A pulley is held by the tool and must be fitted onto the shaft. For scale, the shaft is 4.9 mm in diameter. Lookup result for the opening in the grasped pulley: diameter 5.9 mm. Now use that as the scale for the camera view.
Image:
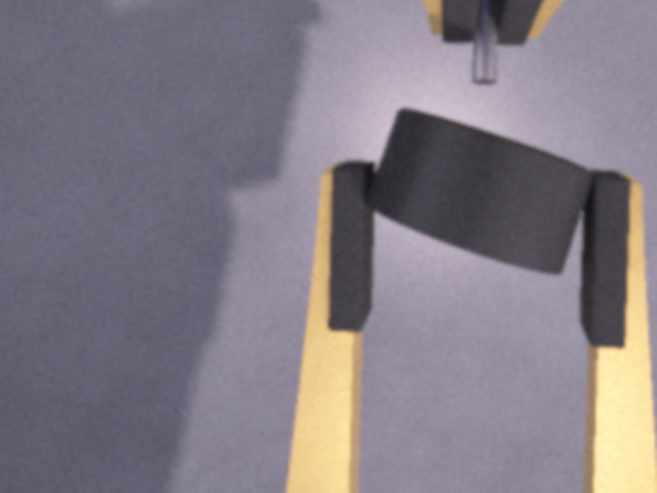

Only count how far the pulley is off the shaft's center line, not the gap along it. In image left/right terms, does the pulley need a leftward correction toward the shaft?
Yes
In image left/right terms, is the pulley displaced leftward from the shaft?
No
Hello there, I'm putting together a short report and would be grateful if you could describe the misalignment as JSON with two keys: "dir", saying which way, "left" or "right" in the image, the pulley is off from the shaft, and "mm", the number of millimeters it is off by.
{"dir": "right", "mm": 2.3}
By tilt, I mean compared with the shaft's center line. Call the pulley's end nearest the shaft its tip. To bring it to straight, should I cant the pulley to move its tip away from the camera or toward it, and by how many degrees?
Tip away from the camera, 7°
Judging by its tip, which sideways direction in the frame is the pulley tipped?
Right
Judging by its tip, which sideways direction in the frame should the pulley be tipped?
Left
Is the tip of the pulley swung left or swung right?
It's swung right.
